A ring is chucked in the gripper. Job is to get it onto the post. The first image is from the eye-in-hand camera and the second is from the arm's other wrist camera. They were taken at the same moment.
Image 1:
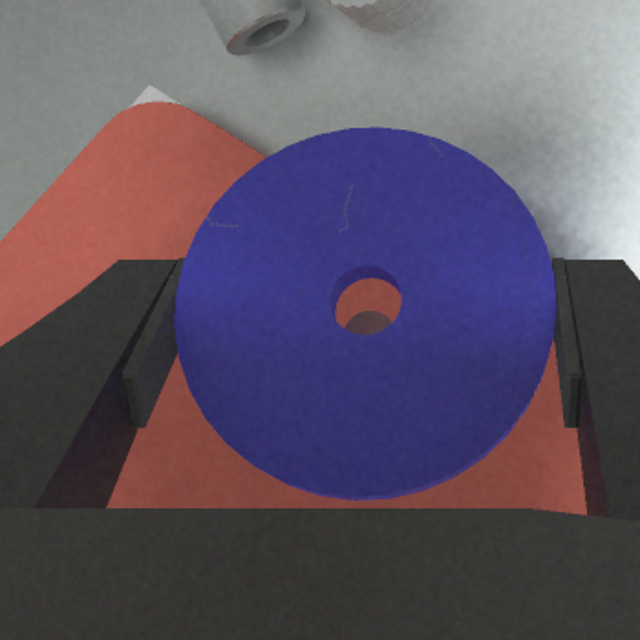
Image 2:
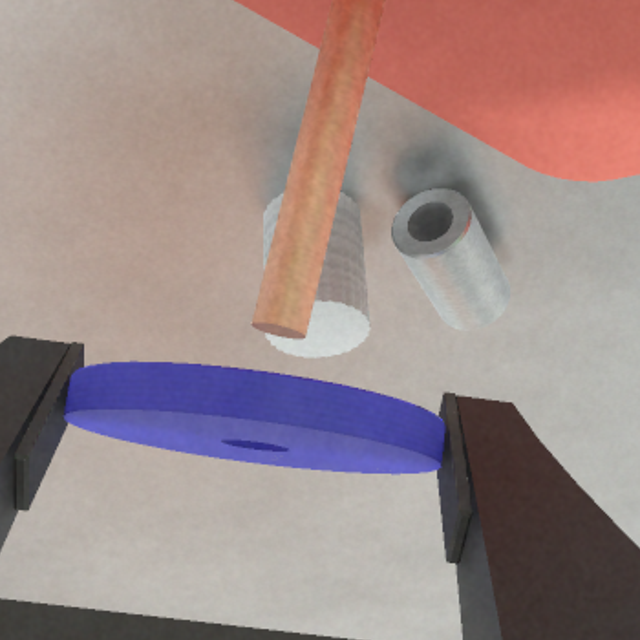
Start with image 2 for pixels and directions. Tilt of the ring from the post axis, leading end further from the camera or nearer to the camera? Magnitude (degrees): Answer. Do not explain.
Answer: 2 degrees further
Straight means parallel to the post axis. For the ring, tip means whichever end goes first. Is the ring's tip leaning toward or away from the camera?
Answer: It's leaning away from the camera.
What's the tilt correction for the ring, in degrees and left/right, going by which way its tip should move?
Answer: 5° right
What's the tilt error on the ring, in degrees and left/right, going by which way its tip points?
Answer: 5° left
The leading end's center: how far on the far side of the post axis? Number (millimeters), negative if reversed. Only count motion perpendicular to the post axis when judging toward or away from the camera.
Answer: +0.6
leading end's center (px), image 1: (370, 311)
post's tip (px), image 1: (369, 335)
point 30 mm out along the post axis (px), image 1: (370, 252)
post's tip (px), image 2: (278, 330)
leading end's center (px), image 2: (260, 404)
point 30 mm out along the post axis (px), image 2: (213, 596)
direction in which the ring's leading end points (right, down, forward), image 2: [0.12, -0.96, 0.24]
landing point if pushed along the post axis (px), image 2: (278, 331)
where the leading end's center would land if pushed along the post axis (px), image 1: (369, 331)
